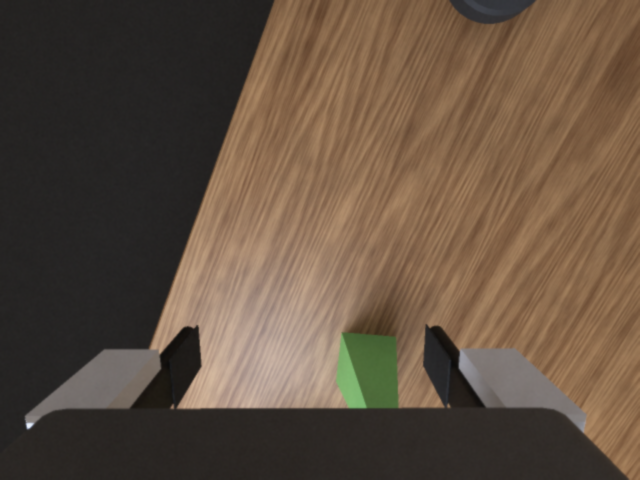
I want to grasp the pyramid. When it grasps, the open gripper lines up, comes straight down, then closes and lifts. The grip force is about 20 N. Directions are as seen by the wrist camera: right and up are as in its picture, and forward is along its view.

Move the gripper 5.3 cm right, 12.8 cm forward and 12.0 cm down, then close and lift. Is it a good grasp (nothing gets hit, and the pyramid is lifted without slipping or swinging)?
Yes.

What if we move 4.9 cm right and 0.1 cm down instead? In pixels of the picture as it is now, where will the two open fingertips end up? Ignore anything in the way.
[330, 348] and [554, 348]

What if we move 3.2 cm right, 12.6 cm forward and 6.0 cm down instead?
[301, 376] and [417, 375]

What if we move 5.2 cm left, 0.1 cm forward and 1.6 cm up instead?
[65, 302] and [286, 301]

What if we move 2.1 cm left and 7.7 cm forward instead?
[208, 307] and [351, 306]

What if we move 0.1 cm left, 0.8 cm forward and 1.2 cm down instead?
[205, 369] and [415, 368]

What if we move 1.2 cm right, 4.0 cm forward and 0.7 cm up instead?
[252, 306] and [424, 306]

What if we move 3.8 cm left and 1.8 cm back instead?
[66, 361] and [324, 361]
